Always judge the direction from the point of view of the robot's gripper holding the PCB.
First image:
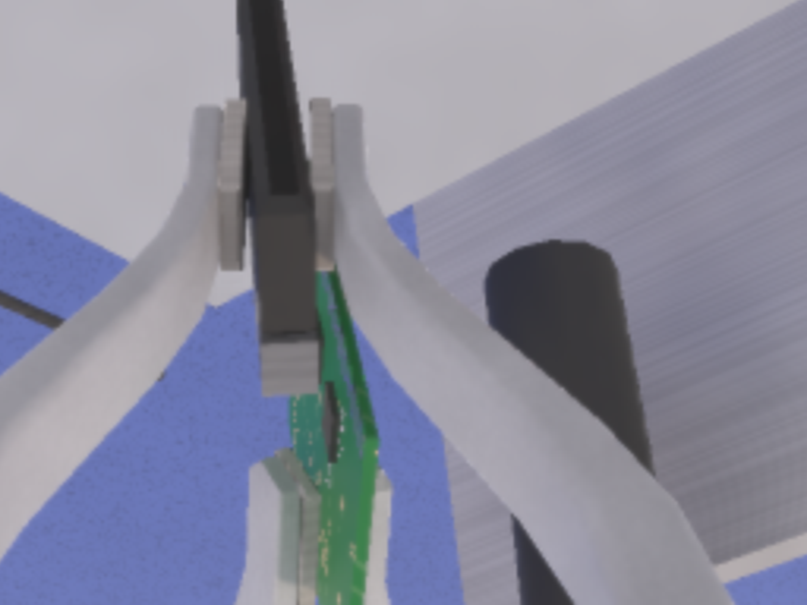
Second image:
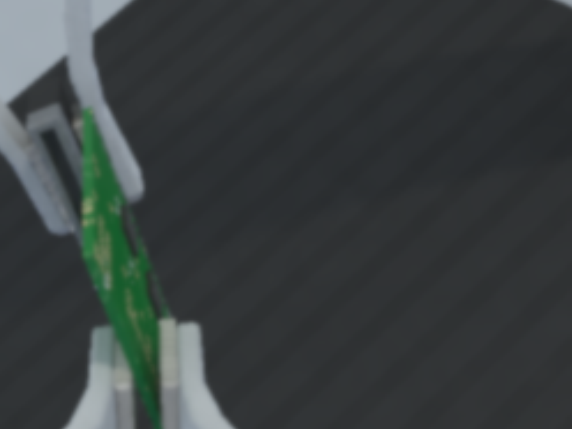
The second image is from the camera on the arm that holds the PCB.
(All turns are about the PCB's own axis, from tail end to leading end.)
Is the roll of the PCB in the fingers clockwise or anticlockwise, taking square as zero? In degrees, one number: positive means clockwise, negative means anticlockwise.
-15
